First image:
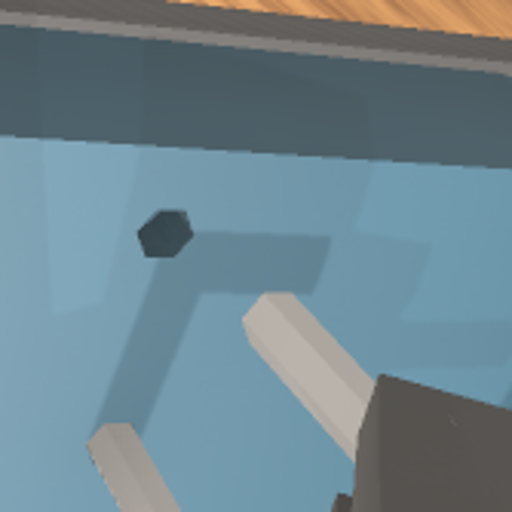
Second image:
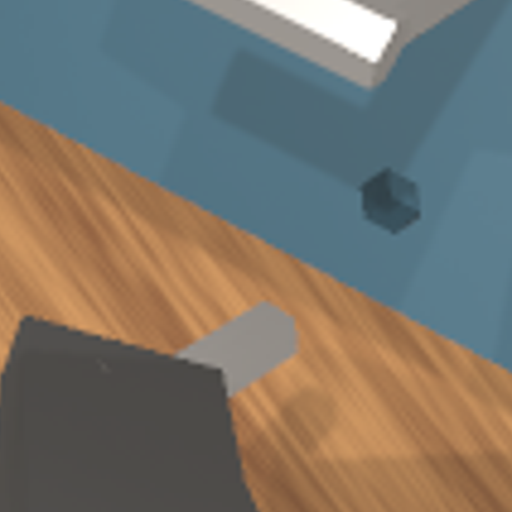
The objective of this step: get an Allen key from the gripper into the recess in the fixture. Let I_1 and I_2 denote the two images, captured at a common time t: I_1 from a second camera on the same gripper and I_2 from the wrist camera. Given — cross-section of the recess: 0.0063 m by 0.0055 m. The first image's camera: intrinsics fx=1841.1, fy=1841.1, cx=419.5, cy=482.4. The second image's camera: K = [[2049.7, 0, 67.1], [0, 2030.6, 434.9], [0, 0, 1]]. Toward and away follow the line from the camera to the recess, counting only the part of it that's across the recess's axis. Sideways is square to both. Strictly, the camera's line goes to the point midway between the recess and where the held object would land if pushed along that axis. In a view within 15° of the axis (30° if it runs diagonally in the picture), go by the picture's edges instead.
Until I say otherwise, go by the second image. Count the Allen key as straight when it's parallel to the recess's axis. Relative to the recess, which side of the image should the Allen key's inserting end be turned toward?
Left
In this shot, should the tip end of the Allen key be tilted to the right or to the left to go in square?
It should be tilted to the left.
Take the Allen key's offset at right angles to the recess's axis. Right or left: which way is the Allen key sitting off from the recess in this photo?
left
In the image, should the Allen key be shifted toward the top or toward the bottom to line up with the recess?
Toward the top
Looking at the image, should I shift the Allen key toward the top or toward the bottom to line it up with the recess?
Shift it toward the top of the image.
